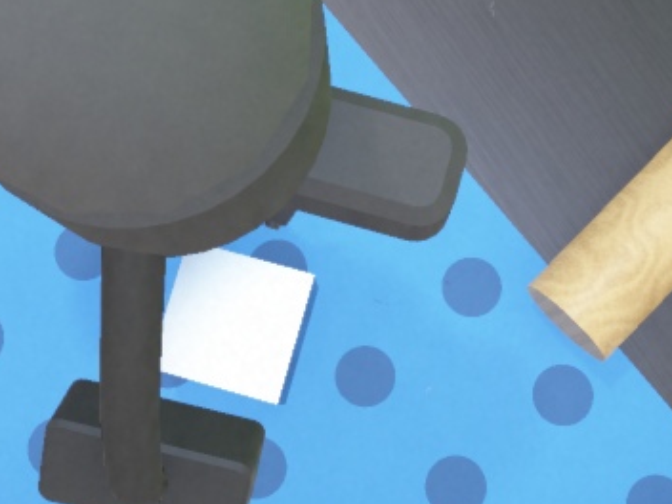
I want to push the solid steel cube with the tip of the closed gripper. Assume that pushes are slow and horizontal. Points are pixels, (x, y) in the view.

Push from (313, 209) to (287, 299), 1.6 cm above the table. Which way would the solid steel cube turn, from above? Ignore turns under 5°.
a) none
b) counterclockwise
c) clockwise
c
